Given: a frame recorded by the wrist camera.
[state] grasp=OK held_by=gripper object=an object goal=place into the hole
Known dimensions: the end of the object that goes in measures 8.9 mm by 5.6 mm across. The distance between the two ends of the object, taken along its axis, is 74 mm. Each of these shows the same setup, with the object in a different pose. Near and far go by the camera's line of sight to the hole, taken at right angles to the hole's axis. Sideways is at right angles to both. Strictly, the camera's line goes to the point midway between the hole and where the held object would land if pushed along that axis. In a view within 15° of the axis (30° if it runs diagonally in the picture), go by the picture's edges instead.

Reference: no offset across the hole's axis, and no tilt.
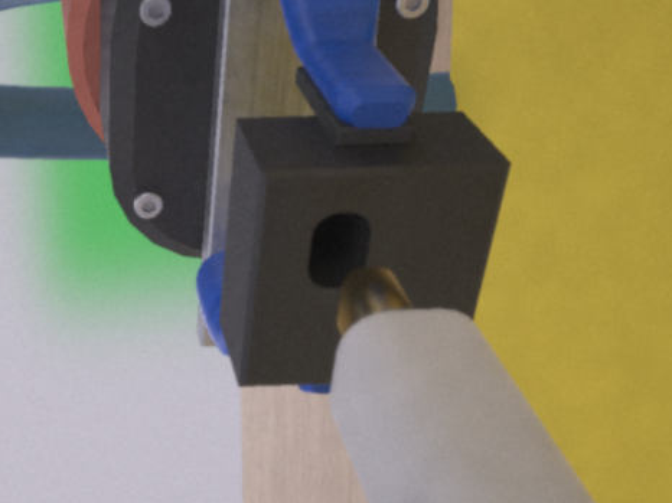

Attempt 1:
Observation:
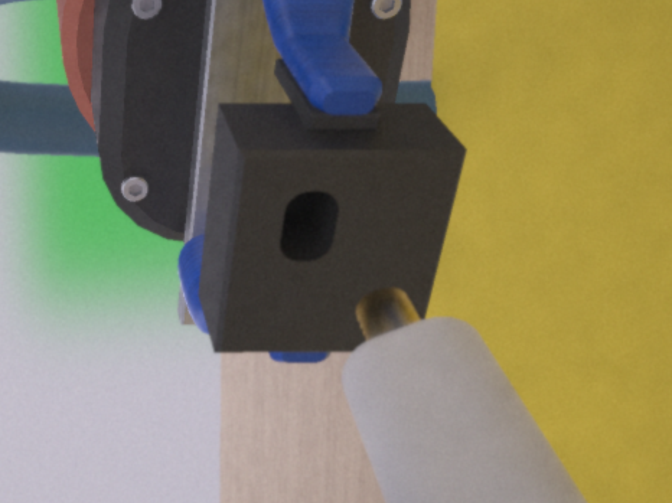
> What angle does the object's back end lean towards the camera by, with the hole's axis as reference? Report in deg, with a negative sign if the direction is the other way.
5.4

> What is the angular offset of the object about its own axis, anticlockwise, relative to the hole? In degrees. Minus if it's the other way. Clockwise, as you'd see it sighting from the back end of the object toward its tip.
27.0

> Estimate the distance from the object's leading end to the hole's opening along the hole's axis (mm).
22.2 mm
